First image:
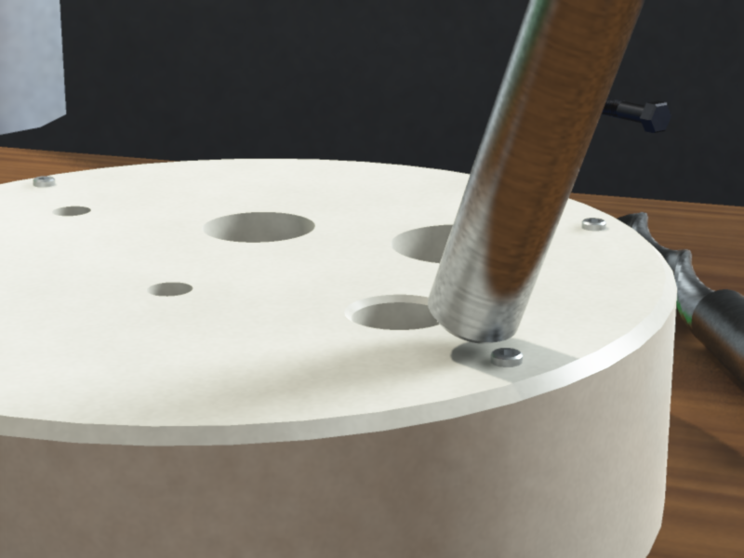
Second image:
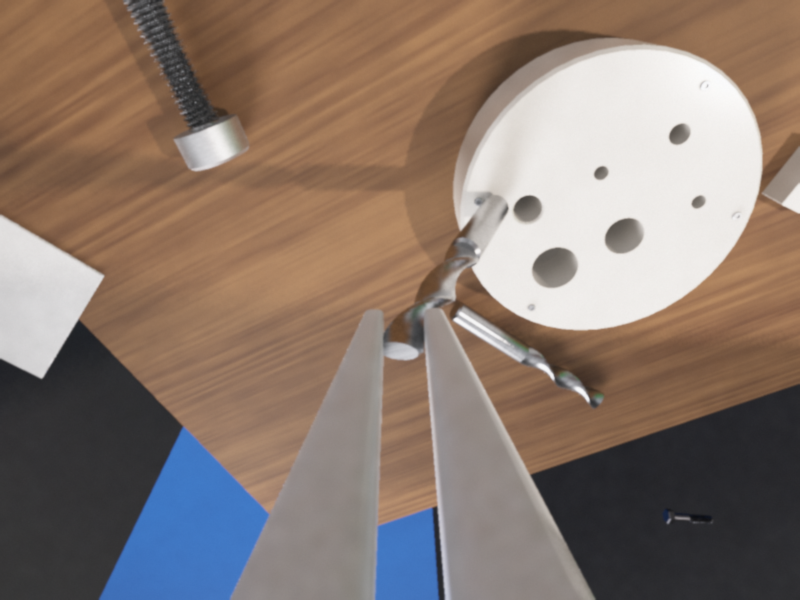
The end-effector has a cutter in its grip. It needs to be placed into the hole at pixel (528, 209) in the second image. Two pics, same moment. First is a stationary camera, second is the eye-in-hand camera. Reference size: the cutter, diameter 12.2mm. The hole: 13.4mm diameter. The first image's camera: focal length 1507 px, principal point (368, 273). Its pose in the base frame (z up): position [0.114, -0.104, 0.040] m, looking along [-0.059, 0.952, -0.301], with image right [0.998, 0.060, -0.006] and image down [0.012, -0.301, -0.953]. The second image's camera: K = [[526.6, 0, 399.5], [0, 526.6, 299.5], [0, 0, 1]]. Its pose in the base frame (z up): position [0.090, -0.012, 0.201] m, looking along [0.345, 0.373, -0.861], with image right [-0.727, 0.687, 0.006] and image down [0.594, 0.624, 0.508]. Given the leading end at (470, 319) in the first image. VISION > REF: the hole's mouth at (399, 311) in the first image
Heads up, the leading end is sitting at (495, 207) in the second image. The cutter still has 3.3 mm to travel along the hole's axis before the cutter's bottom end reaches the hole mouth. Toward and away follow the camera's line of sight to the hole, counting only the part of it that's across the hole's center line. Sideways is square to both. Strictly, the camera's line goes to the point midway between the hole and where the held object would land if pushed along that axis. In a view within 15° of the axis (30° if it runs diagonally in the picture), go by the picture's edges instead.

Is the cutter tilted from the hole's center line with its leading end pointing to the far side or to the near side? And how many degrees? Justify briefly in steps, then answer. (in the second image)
Leading end at (495, 207)
50 mm back along its center line: (465, 250)
If it were straight, that would be at (517, 255)
The difference has a component of 23.9 px to the near side
At about 2.4 px/mm, that's 23.9 / 2.4 = 10.0 mm
Its back end leans asin(10.0 / 50) = 12° that way, so its leading end points to the far side
So: 12° to the far side
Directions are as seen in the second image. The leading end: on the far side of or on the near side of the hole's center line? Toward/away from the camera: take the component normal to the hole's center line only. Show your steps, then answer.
The second image: leading end at (495, 207), hole at (528, 209)
The first image: leading end at (470, 319), hole at (399, 311)
Let g be the gap along the axis, d the offset away from the second image's camera, and s the offset to the right in the second image
s ≈ -12.1 mm
In the second image it looks -8.4 mm out along the axis: 0.42 g + 0.91 d + 0.05 s = -8.4
In the first image it looks -1.1 mm out along the axis: 0.95 g + 0.32 d + 0.08 s = -1.1
Solving: g = 3.3 mm, d = -10.1 mm
So: near side
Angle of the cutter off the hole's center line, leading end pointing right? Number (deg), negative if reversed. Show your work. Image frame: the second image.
Leading end at (495, 207)
50 mm back along its center line: (465, 250)
If it were straight, that would be at (517, 255)
The difference has a component of 43.5 px left
At about 2.74 px/mm, that's 43.5 / 2.74 = 15.9 mm
Its back end leans asin(15.9 / 50) = 19° that way, so its leading end points right
So: 19
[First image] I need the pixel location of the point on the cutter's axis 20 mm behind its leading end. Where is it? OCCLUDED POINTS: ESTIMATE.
(517, 190)
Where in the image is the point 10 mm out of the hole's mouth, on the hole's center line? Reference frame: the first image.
(399, 242)
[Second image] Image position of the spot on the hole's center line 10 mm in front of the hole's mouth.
(533, 217)
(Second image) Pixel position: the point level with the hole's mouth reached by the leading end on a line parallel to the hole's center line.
(494, 204)
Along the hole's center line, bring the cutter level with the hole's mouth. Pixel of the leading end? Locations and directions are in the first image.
(470, 343)
